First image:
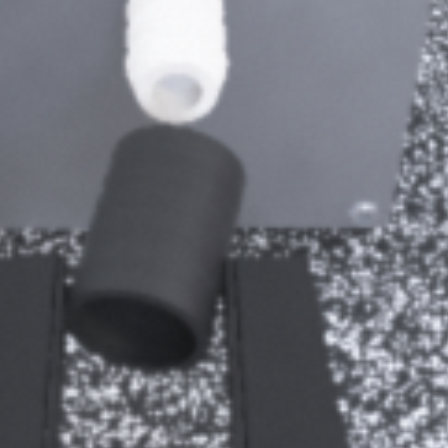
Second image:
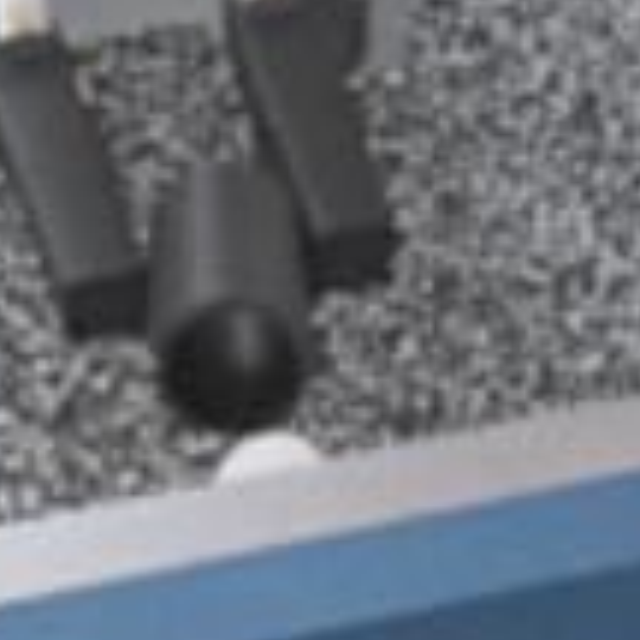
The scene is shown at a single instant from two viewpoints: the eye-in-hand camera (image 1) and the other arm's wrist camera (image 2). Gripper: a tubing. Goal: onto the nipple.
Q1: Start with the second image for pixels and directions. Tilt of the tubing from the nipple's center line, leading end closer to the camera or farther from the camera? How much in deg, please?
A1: 9.7 degrees closer
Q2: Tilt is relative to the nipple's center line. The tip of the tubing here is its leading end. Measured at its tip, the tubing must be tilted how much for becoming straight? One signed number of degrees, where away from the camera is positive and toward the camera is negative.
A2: +9.7°
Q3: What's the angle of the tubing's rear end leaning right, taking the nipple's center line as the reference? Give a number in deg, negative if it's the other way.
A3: 10.5
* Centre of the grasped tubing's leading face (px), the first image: (178, 169)
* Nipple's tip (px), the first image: (177, 92)
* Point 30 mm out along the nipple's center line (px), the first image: (181, 241)
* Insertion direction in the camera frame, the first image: [0.00, -0.69, 0.73]
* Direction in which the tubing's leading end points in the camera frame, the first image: [0.22, -0.75, 0.62]
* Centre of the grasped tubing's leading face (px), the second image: (231, 372)
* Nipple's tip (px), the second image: (267, 476)
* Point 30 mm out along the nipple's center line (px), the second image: (202, 292)
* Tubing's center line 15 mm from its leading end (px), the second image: (227, 293)
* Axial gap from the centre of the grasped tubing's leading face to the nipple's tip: 16.5 mm
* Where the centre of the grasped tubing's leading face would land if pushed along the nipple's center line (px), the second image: (268, 475)
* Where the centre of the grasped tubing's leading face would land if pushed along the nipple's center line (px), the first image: (176, 92)
